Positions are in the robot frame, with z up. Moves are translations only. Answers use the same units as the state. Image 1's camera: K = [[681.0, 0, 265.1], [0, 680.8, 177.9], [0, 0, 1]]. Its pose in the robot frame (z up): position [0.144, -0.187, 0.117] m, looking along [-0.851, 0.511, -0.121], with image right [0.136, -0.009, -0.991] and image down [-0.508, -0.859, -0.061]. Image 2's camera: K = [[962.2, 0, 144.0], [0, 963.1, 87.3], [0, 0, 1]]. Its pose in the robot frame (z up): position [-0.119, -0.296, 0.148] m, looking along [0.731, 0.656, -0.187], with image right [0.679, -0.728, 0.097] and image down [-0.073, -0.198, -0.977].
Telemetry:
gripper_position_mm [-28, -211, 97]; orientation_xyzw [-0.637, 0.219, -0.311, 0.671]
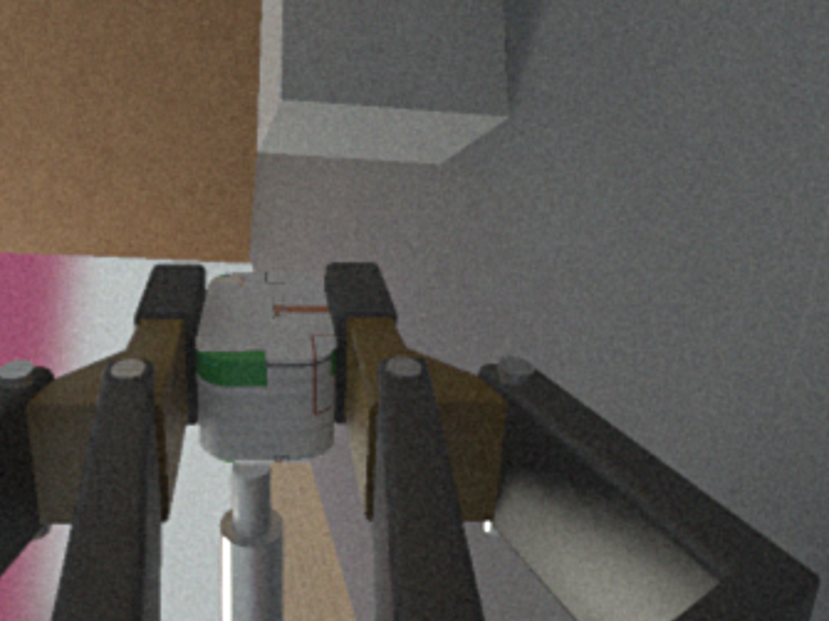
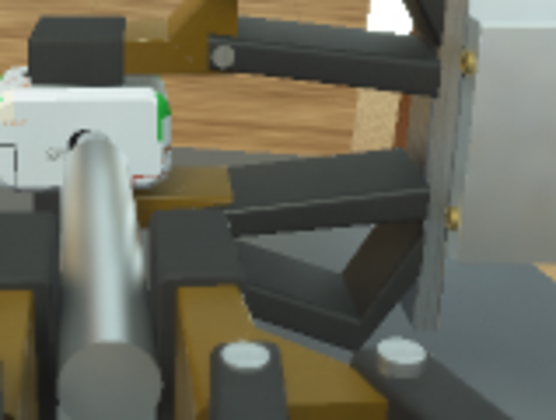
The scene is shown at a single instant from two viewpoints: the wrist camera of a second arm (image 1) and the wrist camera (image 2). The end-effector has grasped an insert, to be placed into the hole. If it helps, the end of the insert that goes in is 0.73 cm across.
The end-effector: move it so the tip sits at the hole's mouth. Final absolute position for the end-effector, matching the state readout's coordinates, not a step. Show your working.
Now at [-28, -211, 97]
Move by [7, 9, -3]
x: -28 + 7 = -21
y: -211 + 9 = -202
z: 97 - 3 = 94
So: [-21, -202, 94]
